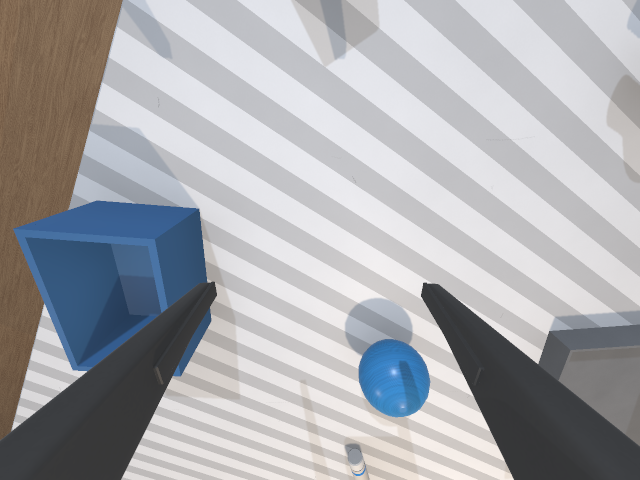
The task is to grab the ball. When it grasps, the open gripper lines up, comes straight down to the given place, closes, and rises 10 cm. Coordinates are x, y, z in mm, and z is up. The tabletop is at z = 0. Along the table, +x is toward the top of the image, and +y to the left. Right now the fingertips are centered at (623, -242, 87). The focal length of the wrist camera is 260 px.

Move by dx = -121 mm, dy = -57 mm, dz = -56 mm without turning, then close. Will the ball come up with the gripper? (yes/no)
yes

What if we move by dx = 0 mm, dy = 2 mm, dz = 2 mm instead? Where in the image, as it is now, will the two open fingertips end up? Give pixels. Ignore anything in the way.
(208, 291) and (418, 292)
